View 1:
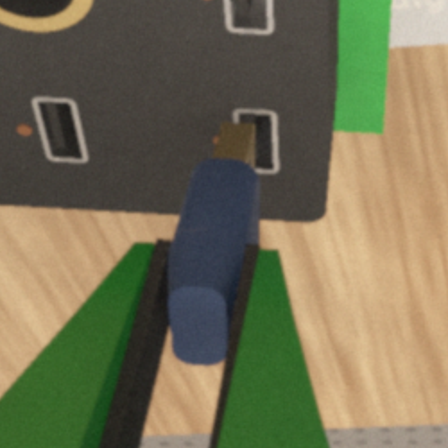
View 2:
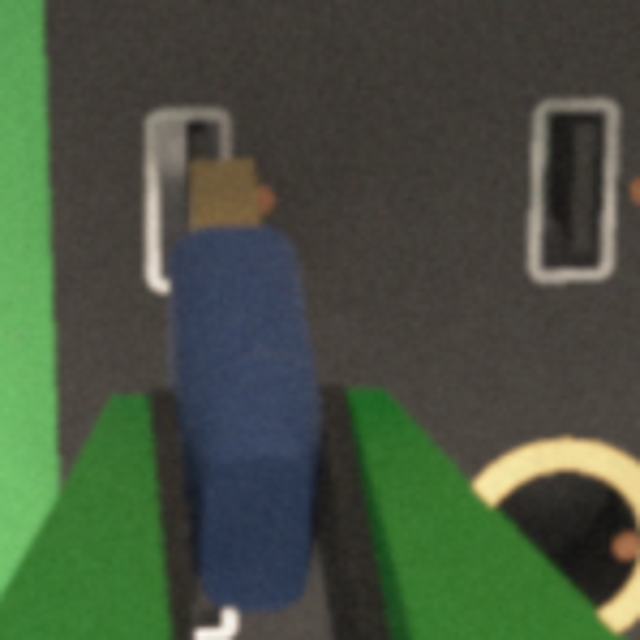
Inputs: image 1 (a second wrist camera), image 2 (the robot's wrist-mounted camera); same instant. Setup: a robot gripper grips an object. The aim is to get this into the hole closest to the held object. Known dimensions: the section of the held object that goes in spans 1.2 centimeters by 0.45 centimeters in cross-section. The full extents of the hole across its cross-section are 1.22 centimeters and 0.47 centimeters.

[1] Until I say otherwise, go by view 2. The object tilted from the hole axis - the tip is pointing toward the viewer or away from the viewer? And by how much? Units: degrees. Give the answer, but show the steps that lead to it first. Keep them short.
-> If it were straight, the object would be seen about 16° from end-on
It's seen about 32° from end-on
Its back end leans 32 - 16 = 16° away from the viewer, so its tip points toward the viewer
So: 16° toward

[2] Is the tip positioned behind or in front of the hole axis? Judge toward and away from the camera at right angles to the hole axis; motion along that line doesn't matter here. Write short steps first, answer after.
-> View 2: tip at (220, 231), hole at (189, 201)
View 1: tip at (238, 157), hole at (256, 141)
Let g be the gap along the axis, d the offset away from view 2's camera, and s the offset to the right in view 2
s ≈ 1.8 mm
In view 2 it looks 2.5 mm out along the axis: 0.27 g + 0.96 d - 0.02 s = 2.5
In view 1 it looks 2.6 mm out along the axis: 0.75 g - 0.63 d + 0.2 s = 2.6
Solving: g = 4.2 mm, d = 1.5 mm
So: behind

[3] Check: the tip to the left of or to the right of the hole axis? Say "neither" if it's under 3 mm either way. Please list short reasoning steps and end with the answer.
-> Tip at (220, 231), hole at (189, 201)
Gap along the axis ≈ 4.2 mm
Pushed straight in, it lands at (216, 215)
Its miss has a component of 24.4 px to the right
Scale that way ≈ 13.69 px/mm
Offset = 24.4 / 13.69 = 1.8 mm
So: neither

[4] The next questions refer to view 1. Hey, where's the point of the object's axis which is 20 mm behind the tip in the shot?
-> (218, 244)

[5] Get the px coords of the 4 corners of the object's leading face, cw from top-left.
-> (221, 120), (254, 122), (255, 193), (223, 191)

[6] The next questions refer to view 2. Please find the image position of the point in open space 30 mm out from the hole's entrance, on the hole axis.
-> (212, 327)

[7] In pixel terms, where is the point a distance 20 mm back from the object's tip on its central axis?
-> (238, 390)

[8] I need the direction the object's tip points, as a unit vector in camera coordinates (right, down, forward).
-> [-0.05, -0.59, 0.81]

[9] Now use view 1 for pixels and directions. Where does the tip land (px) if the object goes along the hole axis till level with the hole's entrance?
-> (242, 135)
